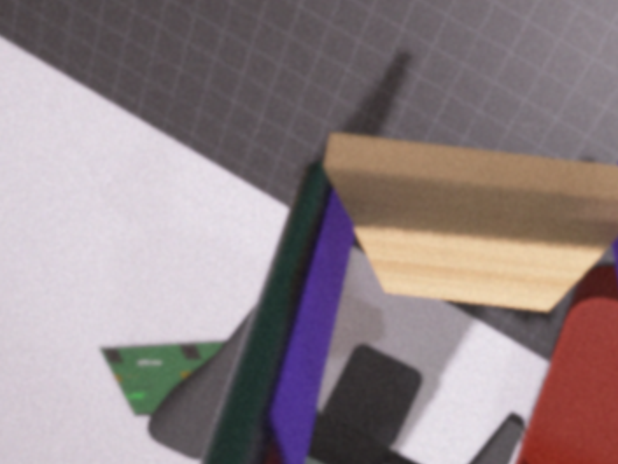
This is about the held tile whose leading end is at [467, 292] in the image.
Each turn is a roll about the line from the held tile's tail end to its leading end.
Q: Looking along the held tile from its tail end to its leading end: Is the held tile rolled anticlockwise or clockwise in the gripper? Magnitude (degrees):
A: Clockwise, 6.1 degrees
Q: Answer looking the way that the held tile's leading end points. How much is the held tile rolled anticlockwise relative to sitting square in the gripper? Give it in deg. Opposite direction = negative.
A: -6.1
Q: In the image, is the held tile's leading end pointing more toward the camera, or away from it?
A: Away
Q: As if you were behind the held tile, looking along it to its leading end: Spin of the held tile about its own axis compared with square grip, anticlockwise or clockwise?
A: Clockwise
